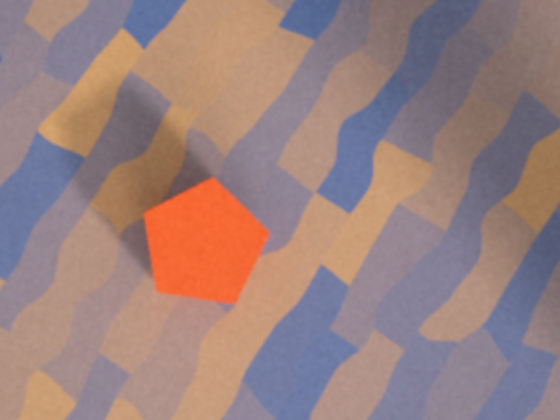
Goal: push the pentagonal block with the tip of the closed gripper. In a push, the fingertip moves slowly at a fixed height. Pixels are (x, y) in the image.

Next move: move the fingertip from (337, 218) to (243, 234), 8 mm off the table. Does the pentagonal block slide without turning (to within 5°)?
Yes.

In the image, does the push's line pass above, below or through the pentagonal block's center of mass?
Through it

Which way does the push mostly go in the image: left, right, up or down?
left
